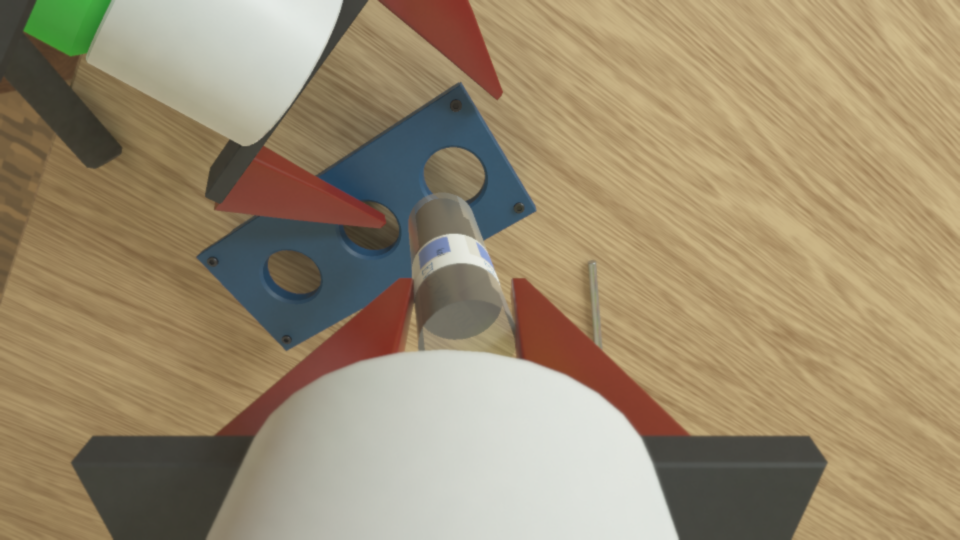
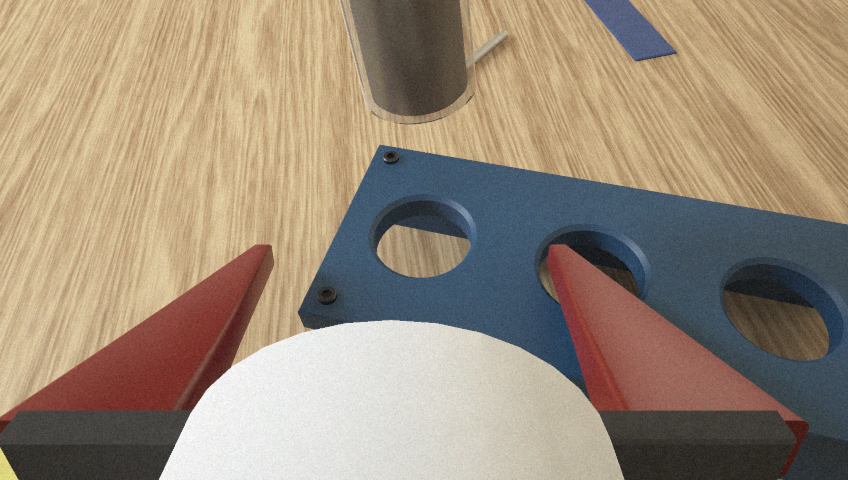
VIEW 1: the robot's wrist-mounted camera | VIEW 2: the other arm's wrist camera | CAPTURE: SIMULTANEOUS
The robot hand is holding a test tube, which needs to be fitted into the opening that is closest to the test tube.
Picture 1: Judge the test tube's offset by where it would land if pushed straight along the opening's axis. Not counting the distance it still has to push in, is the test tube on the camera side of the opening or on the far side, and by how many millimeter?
On the far side, 1 mm.
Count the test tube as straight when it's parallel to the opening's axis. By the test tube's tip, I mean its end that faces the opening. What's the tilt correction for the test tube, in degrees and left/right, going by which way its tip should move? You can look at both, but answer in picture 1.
8.4° right
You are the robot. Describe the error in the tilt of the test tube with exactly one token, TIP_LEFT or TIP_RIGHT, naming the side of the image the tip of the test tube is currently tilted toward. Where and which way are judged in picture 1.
TIP_LEFT
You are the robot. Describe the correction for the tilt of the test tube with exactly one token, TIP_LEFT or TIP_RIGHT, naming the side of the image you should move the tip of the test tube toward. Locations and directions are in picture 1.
TIP_RIGHT
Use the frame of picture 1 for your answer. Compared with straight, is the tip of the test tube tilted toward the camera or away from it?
The tip is tilted 1.5° away from the camera.
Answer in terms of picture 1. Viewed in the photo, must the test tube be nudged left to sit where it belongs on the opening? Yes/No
No
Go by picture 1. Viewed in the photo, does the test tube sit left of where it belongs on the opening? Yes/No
Yes
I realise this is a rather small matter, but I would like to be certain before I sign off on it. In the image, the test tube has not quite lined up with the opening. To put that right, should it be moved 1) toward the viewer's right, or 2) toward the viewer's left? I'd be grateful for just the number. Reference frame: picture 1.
1
